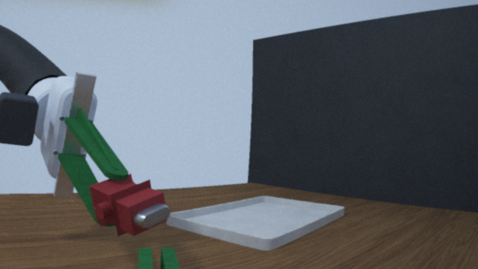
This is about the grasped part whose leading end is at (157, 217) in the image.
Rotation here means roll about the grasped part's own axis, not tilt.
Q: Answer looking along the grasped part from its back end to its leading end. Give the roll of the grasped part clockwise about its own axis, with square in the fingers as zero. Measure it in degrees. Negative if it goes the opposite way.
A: 17
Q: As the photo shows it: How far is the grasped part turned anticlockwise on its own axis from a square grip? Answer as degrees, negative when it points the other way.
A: 17
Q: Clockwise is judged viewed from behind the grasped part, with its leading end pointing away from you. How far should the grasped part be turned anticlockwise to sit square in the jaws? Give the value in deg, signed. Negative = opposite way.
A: 17
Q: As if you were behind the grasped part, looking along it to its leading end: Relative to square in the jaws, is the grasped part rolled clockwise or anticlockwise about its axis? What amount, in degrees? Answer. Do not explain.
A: Clockwise, 17°
